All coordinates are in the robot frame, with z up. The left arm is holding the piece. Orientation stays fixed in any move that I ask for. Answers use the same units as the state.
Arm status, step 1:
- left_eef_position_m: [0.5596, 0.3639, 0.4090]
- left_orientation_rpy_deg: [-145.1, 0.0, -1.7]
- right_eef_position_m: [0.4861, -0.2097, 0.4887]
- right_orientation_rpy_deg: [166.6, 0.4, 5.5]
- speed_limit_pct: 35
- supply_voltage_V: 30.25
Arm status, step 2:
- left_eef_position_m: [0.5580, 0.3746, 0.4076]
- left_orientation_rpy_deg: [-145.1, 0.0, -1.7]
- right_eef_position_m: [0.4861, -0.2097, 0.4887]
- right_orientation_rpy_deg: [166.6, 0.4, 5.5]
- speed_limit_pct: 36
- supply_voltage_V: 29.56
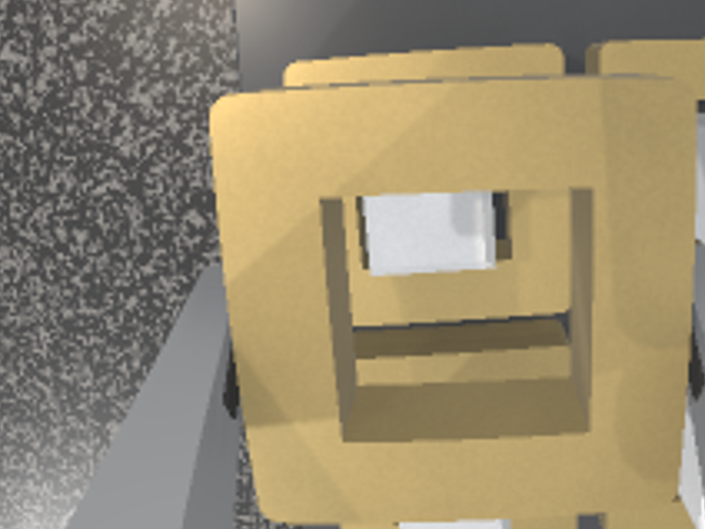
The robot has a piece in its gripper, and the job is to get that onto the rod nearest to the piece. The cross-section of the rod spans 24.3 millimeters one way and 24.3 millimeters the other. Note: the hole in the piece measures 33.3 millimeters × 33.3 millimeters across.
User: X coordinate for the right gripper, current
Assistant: 0.4861 m
